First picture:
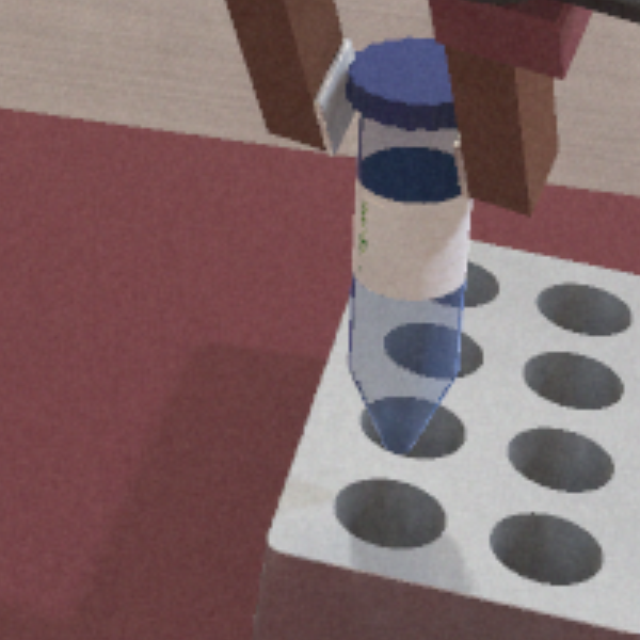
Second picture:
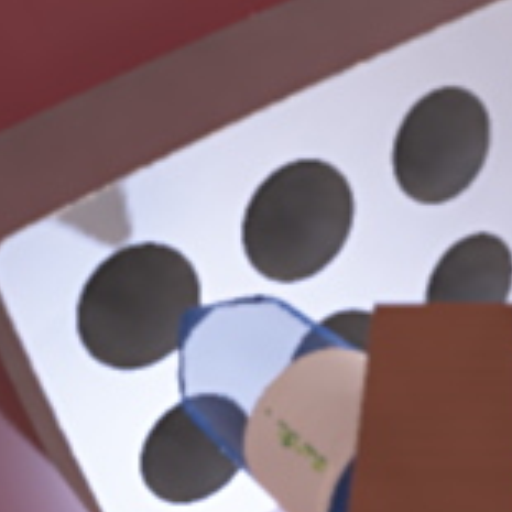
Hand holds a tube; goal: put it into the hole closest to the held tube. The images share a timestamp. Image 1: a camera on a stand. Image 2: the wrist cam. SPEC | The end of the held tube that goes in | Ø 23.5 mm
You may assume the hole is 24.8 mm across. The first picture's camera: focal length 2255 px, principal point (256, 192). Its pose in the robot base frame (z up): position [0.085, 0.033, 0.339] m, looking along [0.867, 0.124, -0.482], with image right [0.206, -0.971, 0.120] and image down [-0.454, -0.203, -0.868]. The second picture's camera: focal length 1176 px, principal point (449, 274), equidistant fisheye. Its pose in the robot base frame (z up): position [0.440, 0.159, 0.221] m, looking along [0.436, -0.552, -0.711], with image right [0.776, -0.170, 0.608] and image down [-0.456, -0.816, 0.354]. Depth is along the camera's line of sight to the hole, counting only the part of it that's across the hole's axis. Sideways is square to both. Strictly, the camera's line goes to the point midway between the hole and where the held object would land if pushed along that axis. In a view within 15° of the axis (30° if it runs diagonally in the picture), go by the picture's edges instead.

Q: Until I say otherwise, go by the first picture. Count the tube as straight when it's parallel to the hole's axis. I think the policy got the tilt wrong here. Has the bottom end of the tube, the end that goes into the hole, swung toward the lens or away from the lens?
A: away

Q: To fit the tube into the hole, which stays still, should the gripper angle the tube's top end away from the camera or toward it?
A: Angle the top end 2 degrees away from the camera.

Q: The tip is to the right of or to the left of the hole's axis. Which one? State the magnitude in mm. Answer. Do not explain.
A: 1.0 mm left

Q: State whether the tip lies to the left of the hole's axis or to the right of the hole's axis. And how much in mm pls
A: 1.0 mm left

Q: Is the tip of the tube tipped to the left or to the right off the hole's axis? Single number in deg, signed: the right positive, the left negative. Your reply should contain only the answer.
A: 6

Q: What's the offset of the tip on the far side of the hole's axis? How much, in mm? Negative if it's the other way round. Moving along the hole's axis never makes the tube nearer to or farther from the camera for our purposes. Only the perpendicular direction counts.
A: 4.5

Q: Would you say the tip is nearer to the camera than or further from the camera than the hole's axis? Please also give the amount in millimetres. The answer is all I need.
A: 4.5 mm further

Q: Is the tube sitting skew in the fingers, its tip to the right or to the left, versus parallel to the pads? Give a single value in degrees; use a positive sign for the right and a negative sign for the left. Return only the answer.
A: 5
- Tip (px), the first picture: (398, 446)
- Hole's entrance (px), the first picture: (390, 513)
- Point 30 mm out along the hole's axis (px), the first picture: (411, 399)
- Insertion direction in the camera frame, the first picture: [-0.12, 0.87, 0.48]
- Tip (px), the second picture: (195, 322)
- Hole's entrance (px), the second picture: (140, 307)
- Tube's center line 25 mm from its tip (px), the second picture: (259, 376)
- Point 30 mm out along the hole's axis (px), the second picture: (217, 379)
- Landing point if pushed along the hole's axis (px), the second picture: (159, 290)
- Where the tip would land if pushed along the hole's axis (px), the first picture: (388, 500)

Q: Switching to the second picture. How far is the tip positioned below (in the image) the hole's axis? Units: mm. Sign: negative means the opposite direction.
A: -4.5

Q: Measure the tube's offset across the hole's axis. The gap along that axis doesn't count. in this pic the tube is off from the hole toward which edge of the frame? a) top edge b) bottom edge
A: a
